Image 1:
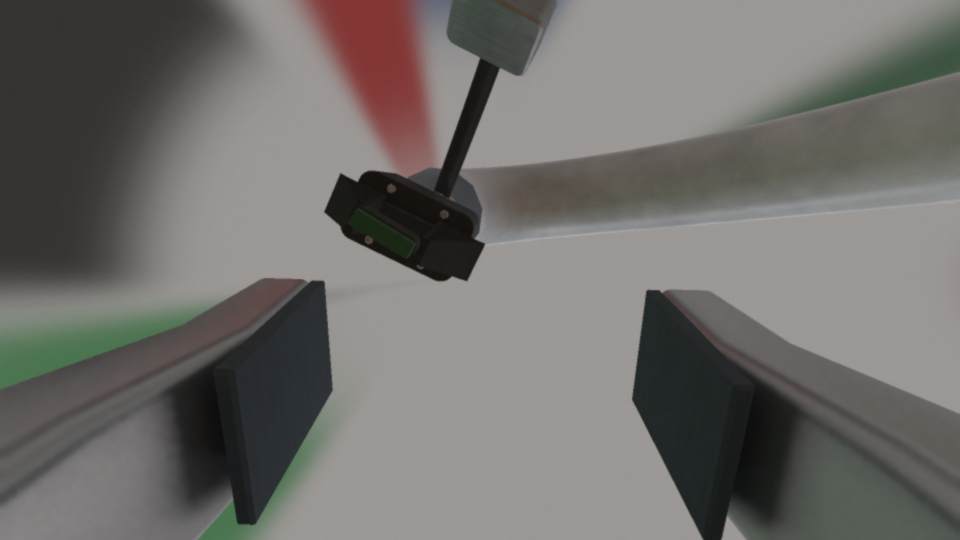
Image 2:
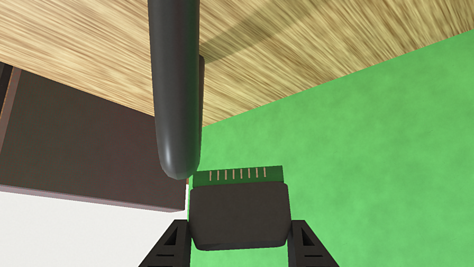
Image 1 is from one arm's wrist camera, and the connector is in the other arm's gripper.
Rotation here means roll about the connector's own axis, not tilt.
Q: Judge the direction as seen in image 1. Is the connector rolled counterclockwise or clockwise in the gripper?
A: Clockwise
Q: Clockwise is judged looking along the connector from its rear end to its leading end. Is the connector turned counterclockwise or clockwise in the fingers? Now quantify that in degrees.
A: 5.8° counterclockwise
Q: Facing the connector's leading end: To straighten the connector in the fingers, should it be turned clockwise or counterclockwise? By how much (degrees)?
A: 5.8° counterclockwise
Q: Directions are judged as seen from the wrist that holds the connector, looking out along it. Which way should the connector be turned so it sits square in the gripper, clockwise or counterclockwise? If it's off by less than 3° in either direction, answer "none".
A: Clockwise
